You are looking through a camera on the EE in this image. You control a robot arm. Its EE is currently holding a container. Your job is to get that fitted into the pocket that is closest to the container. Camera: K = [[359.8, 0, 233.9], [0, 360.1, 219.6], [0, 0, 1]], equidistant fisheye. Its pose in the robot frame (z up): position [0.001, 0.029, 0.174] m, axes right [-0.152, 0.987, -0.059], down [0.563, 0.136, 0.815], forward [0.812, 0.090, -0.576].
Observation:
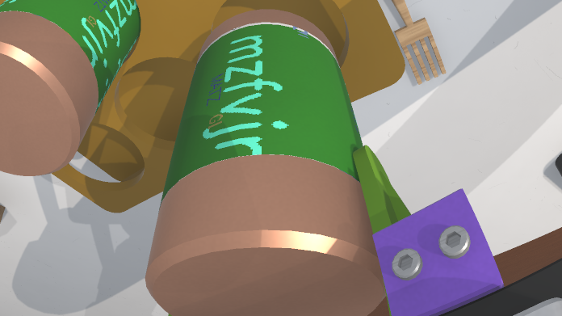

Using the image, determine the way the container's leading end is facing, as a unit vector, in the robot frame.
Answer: [0.00, 0.00, -1.00]
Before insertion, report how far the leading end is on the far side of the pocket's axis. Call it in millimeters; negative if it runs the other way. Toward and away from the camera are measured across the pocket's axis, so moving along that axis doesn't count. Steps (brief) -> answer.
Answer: Leading end at (267, 70), pocket at (280, 43)
Gap along the axis ≈ 13.2 mm
Pushed straight in, it lands at (267, 55)
Its miss has a component of 11.1 px further from the camera
Scale that way ≈ 2.05 px/mm
Offset = 11.1 / 2.05 = 5.4 mm
=> 5.4
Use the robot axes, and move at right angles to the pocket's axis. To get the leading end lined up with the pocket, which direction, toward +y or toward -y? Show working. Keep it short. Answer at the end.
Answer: Move to the right ≈ 5.7 mm, along [-0.26, 0.96, 0.00]
Move further from the camera ≈ -5.4 mm, along [0.96, 0.26, 0.00]
y: 5.7 × 0.96 + -5.4 × 0.26 = 4.1 mm
=> +y
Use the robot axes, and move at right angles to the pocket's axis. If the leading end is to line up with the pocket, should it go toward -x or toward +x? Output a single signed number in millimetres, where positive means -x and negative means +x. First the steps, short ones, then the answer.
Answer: Move to the right ≈ 5.7 mm, along [-0.26, 0.96, 0.00]
Move further from the camera ≈ -5.4 mm, along [0.96, 0.26, 0.00]
x: 5.7 × -0.26 + -5.4 × 0.96 = -6.7 mm
=> 6.7
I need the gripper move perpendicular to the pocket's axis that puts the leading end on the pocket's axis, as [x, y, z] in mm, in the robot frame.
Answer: [-6.7, 4.1, 0.0]
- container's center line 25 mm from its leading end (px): (268, 107)
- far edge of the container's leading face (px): (270, 119)
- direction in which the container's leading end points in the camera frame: [0.06, -0.82, 0.58]
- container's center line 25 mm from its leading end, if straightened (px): (268, 107)
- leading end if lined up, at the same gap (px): (281, 58)
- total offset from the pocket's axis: 7.9 mm
